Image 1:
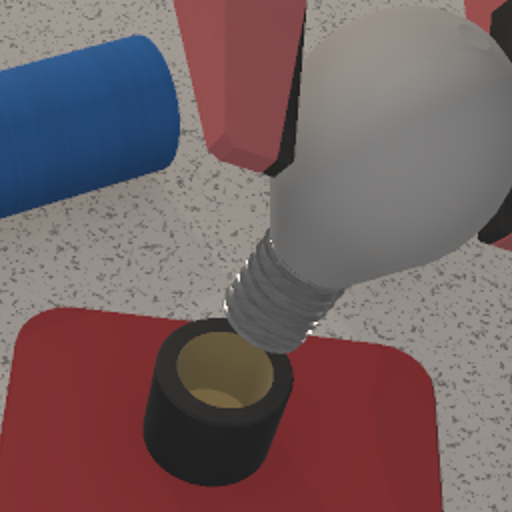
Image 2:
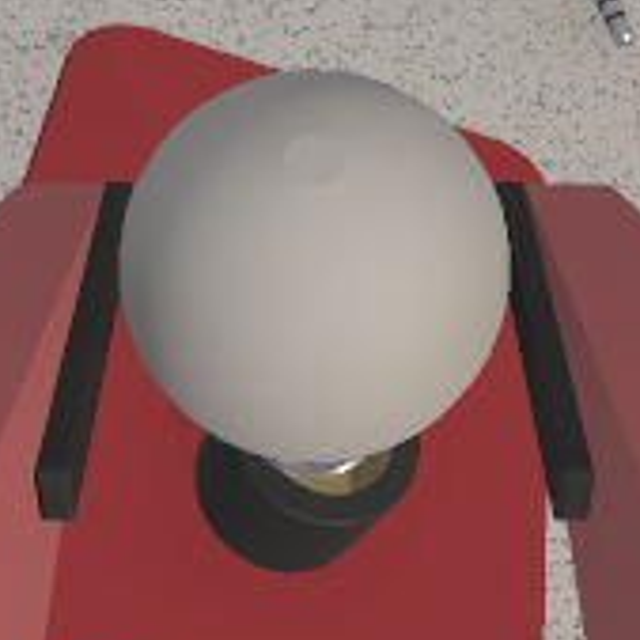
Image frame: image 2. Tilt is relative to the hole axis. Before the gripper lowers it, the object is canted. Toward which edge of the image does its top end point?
Left
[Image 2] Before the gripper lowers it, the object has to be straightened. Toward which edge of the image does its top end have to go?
Right
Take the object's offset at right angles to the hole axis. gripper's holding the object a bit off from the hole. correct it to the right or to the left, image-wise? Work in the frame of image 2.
to the right
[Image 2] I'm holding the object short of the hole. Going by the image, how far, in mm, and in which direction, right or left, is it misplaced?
4 mm, left
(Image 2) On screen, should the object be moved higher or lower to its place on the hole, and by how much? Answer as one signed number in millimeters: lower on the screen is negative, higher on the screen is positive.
+3 mm
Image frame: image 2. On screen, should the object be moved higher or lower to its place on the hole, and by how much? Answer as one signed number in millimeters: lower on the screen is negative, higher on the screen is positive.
+3 mm
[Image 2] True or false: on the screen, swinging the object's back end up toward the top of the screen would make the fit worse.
False
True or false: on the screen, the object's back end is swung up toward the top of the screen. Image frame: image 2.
False
